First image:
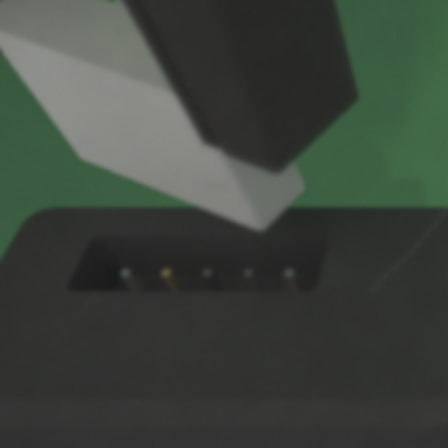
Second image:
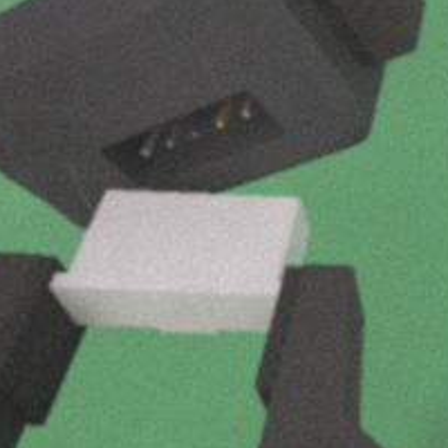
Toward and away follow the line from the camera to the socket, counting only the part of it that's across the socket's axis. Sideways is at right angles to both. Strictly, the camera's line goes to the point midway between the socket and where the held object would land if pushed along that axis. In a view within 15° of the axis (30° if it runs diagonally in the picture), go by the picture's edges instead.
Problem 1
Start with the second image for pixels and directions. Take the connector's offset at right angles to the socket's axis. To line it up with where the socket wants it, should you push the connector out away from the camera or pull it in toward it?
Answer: Pull in
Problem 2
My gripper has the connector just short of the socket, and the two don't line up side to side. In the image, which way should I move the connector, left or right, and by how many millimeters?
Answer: Left, 5.1 mm
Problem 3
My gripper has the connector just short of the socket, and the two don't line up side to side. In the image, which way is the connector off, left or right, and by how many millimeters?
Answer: Right, 5.1 mm
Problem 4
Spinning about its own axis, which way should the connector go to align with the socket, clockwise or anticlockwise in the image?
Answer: It should go anticlockwise.
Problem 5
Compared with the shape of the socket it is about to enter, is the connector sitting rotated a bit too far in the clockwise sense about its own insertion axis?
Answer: Yes
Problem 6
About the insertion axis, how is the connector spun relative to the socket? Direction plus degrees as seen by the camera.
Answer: CW 26°
